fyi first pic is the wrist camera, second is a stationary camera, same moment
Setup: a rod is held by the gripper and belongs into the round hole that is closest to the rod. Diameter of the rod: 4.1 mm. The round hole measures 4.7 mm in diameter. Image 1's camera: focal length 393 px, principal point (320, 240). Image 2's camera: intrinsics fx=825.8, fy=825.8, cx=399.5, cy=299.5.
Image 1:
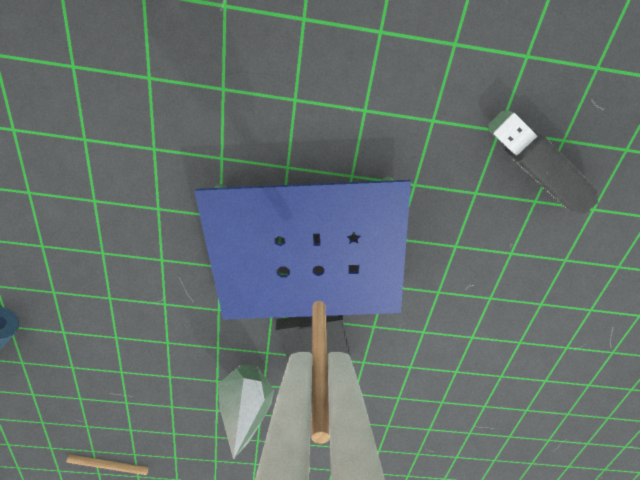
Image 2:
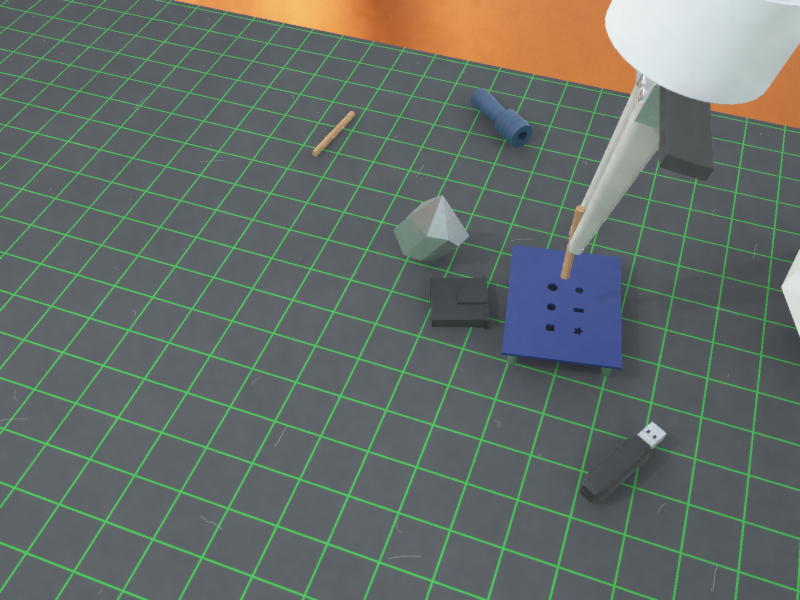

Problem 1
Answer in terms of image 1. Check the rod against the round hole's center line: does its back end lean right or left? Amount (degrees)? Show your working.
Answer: Leading end at (318, 306)
30 mm back along its center line: (320, 383)
If it were straight, that would be at (319, 383)
The difference has a component of 0.9 px right
At about 3.96 px/mm, that's 0.9 / 3.96 = 0.2 mm
Its back end leans asin(0.2 / 30) = 0° that way
Answer: 0 degrees
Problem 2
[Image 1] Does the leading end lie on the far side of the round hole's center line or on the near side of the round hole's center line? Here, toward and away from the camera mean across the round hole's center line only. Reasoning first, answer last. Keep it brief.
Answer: Image 1: leading end at (318, 306), round hole at (318, 270)
Image 2: leading end at (565, 276), round hole at (551, 306)
Let g be the gap along the axis, d the offset away from image 1's camera, and s the offset to the right in image 1
s ≈ 0.1 mm
In image 1 it looks 11.2 mm out along the axis: 0.57 g + 0.82 d = 11.2
In image 2 it looks 3.1 mm across the axis (right is positive): -1.0 d + 0.07 s = 3.1
Solving: g = 24.1 mm, d = -3.1 mm
Answer: near side
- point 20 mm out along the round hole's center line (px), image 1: (318, 305)
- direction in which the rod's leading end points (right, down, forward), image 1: [-0.01, -0.50, 0.86]
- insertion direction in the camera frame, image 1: [0.00, -0.51, 0.86]
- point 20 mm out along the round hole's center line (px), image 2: (557, 280)
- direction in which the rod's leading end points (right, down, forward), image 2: [0.00, 0.64, 0.77]
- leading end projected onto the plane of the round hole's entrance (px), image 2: (557, 308)
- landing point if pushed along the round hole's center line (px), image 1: (318, 263)
